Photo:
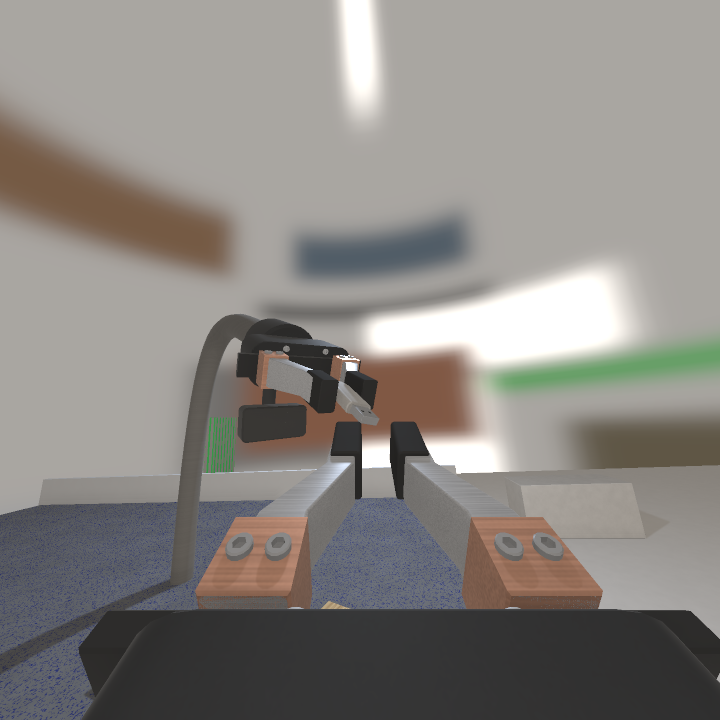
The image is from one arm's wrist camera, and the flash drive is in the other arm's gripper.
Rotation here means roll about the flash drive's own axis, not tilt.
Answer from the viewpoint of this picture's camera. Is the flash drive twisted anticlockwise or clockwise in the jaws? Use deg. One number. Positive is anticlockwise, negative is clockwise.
-14
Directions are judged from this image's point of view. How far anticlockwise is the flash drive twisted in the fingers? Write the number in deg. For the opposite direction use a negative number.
-14
